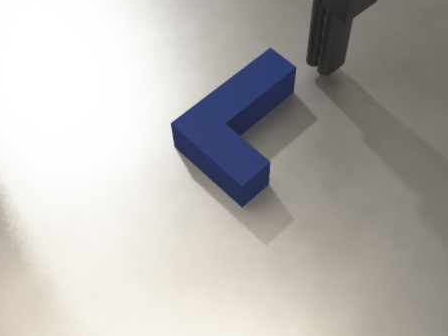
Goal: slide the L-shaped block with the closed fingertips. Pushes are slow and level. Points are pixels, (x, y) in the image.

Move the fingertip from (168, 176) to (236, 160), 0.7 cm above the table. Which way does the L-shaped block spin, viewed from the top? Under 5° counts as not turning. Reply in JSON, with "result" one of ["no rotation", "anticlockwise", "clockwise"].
{"result": "anticlockwise"}
